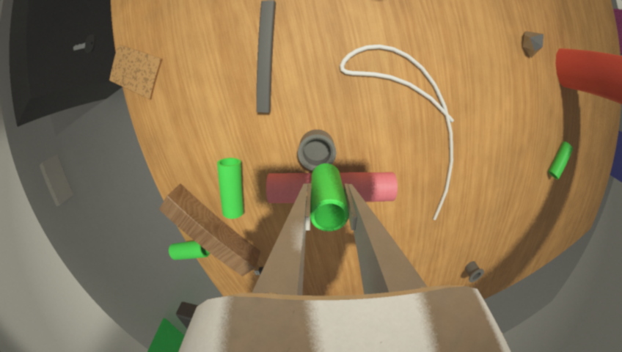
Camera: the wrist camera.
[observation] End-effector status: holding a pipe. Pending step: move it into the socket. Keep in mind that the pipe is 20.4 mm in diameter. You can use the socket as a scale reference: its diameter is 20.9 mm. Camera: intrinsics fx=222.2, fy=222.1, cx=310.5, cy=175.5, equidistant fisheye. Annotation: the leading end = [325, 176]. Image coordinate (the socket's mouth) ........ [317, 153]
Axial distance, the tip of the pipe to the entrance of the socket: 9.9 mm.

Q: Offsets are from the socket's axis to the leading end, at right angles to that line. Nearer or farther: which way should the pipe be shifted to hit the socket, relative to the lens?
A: Nearer
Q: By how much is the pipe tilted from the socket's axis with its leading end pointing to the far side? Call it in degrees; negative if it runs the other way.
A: 0.0
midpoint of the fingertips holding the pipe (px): [327, 189]
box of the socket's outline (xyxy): [303, 139, 331, 166]
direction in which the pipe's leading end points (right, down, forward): [0.02, -0.41, 0.91]
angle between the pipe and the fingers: 0.0°
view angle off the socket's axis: 18.1°
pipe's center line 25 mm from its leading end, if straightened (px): [327, 193]
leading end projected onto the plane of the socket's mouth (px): [325, 171]
